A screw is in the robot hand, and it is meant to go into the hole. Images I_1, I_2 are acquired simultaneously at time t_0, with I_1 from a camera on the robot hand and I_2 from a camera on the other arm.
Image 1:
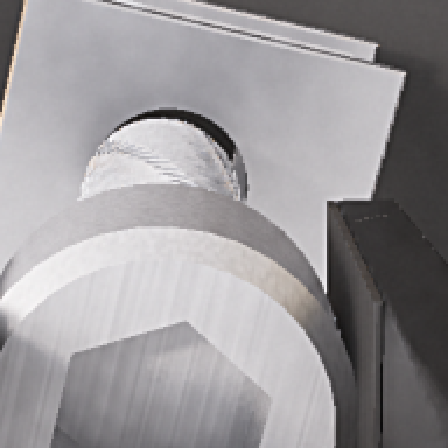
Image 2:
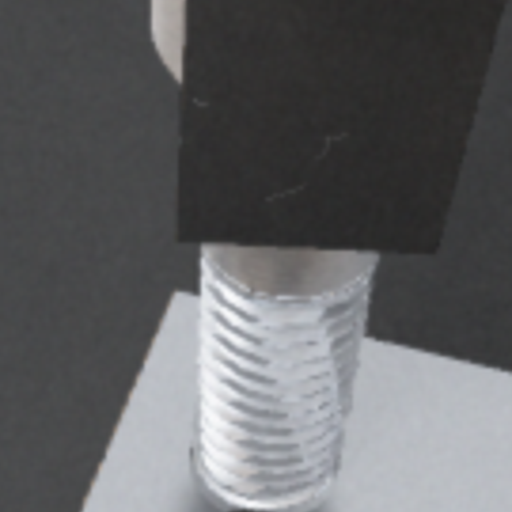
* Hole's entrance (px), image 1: [168, 186]
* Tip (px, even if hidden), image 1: [159, 192]
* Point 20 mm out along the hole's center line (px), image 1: [171, 224]
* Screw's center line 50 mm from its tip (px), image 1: [159, 301]
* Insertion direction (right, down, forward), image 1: [-0.02, -0.27, 0.96]
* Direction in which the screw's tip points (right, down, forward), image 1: [-0.01, -0.26, 0.97]
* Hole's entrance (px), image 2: [263, 460]
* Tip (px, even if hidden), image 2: [265, 453]
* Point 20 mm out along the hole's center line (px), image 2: [277, 363]
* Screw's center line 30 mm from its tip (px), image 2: [283, 298]
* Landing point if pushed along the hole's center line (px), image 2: [263, 467]
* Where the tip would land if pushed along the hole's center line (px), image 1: [159, 187]
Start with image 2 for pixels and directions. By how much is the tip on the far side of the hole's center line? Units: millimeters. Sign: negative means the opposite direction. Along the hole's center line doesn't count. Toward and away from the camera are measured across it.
-1.2
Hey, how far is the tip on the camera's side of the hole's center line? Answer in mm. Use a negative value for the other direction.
1.2
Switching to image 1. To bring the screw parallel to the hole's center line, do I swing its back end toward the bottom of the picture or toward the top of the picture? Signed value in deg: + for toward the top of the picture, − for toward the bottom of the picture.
-1
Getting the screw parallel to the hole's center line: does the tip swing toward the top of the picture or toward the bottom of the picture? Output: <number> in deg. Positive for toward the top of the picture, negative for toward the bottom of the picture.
1
